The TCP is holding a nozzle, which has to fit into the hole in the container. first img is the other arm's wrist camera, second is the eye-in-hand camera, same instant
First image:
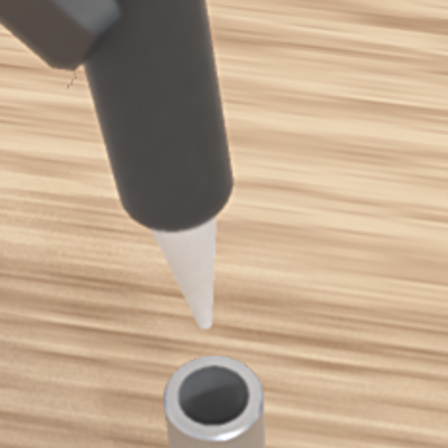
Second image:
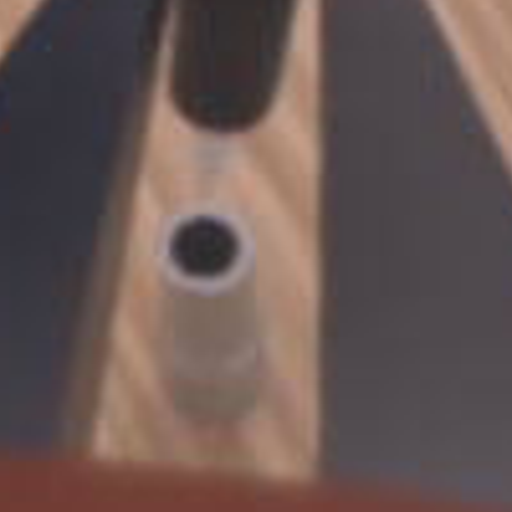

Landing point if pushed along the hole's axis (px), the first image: (210, 398)
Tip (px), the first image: (205, 322)
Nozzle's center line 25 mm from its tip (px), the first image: (182, 215)
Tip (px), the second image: (204, 193)
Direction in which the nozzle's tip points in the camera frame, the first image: [0.07, 0.42, 0.91]
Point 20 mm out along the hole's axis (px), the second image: (199, 190)
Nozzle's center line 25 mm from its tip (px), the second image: (218, 109)
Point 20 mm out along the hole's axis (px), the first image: (207, 315)
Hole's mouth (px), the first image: (213, 395)

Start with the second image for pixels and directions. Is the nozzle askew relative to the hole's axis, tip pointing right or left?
Left

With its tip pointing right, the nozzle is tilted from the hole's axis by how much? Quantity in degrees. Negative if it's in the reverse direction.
-6
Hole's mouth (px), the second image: (204, 247)
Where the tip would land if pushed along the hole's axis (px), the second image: (208, 247)
